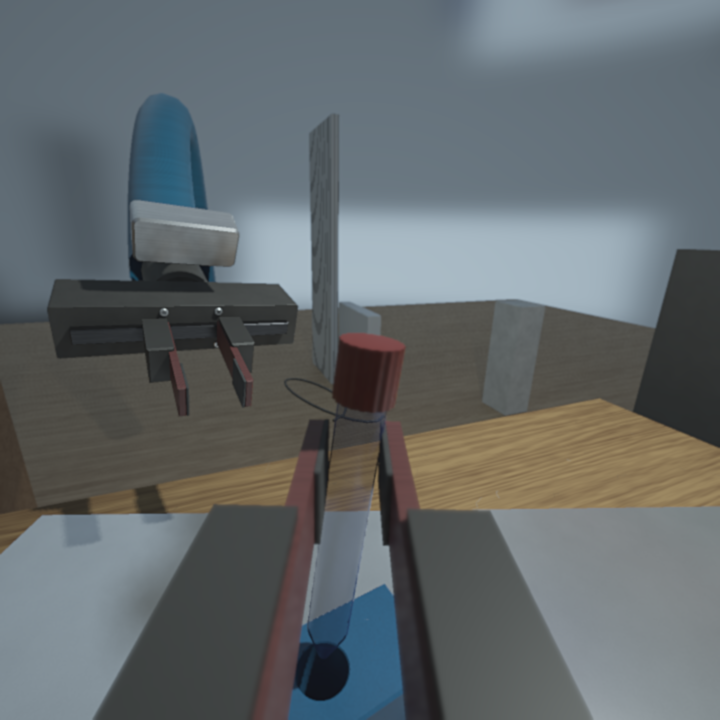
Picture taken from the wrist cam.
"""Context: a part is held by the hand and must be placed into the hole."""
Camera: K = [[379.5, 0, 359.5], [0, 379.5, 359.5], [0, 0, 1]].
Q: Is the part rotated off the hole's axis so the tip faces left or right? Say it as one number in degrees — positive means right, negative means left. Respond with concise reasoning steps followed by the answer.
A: Tip at (323, 653)
50 mm back along its center line: (344, 518)
If it were straight, that would be at (322, 520)
The difference has a component of 22.6 px right
At about 3.74 px/mm, that's 22.6 / 3.74 = 6.0 mm
Its tail end leans asin(6.0 / 50) = 7° that way, so its tip points left
Final answer: -7
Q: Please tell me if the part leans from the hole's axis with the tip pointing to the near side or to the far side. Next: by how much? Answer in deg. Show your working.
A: Tip at (323, 653)
50 mm back along its center line: (344, 518)
If it were straight, that would be at (322, 520)
The difference has a component of 2.1 px to the far side
At about 2.65 px/mm, that's 2.1 / 2.65 = 0.8 mm
Its tail end leans asin(0.8 / 50) = 1° that way, so its tip points to the near side
Final answer: Near side, 1°
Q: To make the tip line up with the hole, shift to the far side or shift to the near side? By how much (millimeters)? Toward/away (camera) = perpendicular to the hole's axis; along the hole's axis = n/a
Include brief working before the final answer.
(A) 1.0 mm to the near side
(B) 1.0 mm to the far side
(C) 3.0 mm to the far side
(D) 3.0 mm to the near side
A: Tip at (323, 653), hole at (322, 669)
Gap along the axis ≈ 2.1 mm
Pushed straight in, it lands at (323, 658)
Its miss has a component of 10.5 px to the far side
Scale that way ≈ 3.5 px/mm
Offset = 10.5 / 3.5 = 3.0 mm
Final answer: D
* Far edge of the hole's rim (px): (322, 642)
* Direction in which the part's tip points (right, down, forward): [-0.14, 0.95, 0.28]
